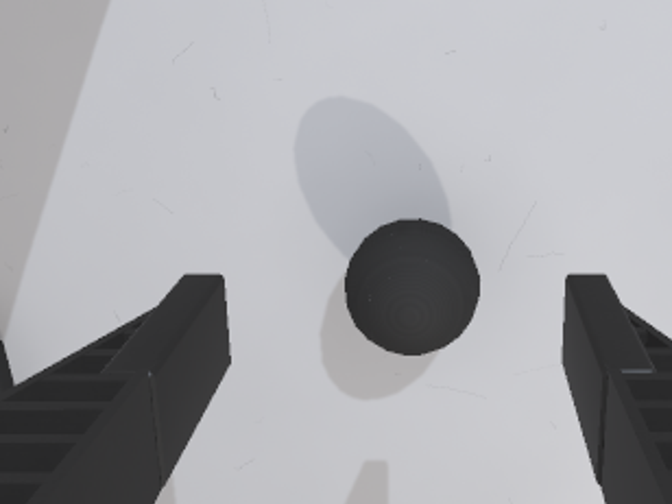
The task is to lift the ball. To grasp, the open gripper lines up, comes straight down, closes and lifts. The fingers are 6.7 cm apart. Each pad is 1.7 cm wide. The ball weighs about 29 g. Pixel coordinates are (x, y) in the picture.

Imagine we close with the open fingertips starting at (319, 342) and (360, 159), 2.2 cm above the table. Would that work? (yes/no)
no
